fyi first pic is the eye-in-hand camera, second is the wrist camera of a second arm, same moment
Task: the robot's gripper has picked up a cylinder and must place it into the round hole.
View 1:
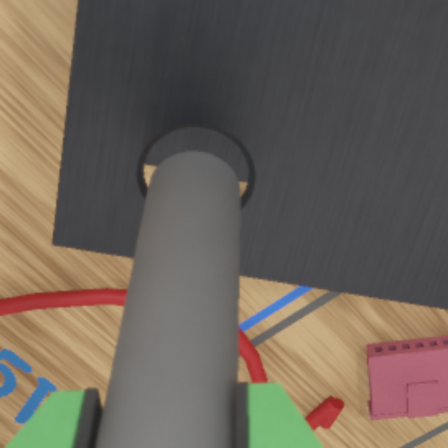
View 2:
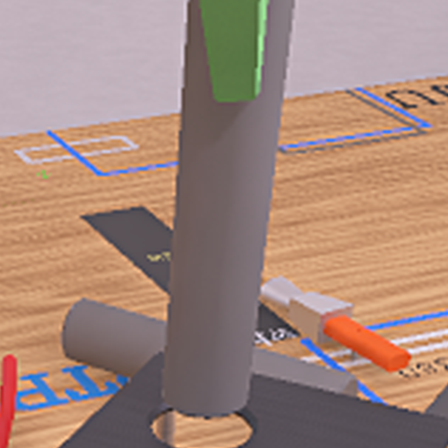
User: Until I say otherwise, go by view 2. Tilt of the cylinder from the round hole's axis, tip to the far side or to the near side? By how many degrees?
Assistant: 0°
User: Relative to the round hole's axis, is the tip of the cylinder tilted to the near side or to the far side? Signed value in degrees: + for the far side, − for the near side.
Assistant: 0
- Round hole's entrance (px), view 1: (196,176)
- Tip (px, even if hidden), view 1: (194,189)
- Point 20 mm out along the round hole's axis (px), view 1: (190,227)
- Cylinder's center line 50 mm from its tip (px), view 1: (177,352)
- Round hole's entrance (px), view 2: (202,423)
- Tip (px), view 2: (204,400)
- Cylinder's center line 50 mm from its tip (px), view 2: (227,152)
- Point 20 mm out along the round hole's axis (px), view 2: (210,335)
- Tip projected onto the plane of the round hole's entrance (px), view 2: (202,423)
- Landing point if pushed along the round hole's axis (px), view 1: (196,176)
